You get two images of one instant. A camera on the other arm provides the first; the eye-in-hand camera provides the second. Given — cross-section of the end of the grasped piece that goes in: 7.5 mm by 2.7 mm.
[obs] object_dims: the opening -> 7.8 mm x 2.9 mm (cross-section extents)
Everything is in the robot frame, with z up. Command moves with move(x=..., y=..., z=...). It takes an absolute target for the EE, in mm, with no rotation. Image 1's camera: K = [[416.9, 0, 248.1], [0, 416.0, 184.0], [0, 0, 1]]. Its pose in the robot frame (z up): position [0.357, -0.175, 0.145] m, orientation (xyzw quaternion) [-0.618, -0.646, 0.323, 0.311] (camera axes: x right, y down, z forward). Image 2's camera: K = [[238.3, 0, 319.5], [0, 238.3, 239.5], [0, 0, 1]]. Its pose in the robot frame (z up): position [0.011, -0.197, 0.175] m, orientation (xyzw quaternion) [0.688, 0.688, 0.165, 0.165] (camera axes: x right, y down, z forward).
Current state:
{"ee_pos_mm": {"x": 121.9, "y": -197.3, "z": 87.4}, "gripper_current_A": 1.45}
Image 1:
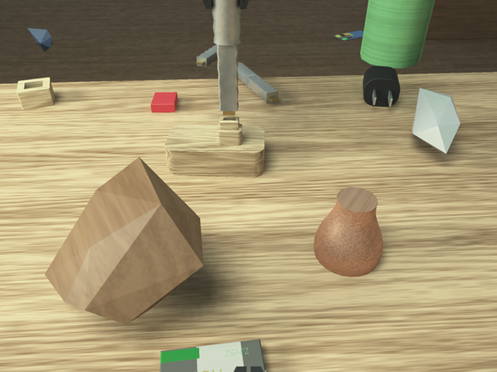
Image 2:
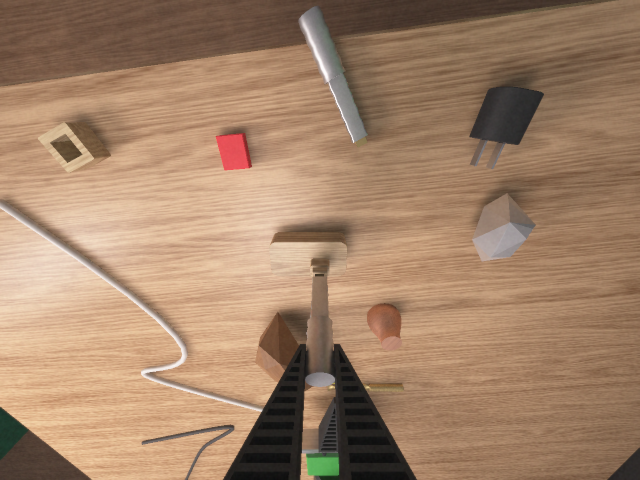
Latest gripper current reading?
1.45 A
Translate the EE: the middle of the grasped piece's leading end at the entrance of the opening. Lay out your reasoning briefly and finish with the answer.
Now at {"x": 121.9, "y": -197.3, "z": 87.4}
Move by {"x": 0.0, "y": 0.1, "z": -3.1}
x: 121.9 + 0.0 = 121.9
y: -197.3 + 0.1 = -197.2
z: 87.4 - 3.1 = 84.3
=> move(x=121.9, y=-197.2, z=84.3)
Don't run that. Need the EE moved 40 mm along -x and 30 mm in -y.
move(x=81.9, y=-227.3, z=87.4)
